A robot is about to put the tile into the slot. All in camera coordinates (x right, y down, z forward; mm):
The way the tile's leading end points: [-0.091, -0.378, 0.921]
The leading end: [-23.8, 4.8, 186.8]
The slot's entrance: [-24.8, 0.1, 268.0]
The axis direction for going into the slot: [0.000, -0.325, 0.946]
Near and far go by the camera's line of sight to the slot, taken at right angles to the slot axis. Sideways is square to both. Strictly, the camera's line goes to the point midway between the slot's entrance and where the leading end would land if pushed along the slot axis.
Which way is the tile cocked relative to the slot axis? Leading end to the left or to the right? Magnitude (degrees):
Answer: Left, 6.0°
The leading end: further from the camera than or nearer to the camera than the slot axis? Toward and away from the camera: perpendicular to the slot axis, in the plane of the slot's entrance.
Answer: Nearer
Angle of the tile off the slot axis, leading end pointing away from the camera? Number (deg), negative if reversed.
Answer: -1.6
